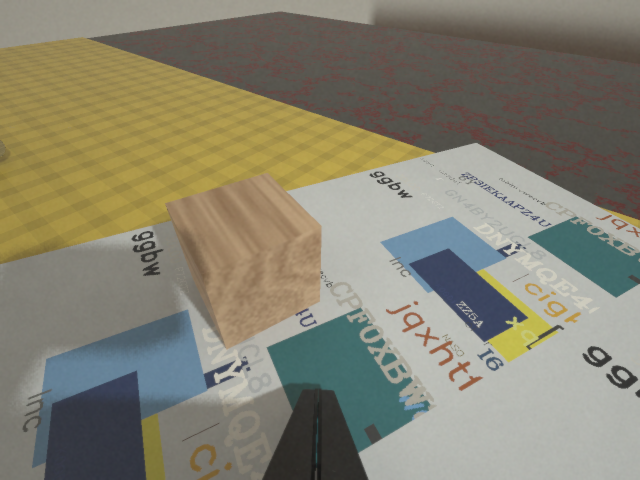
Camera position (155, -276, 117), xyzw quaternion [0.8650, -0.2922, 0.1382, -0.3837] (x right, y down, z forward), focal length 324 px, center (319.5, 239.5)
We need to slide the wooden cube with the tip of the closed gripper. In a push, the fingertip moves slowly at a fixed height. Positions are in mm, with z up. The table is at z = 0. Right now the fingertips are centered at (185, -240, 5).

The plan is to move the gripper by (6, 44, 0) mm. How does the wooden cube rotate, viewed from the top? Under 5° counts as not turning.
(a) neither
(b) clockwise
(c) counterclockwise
a

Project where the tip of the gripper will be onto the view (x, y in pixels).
(265, 302)

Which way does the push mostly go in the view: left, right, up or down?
up

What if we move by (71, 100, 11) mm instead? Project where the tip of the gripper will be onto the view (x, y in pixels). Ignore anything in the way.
(310, 177)

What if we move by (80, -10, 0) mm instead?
(477, 298)

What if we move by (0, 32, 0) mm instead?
(268, 328)

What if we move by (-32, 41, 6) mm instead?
(175, 350)
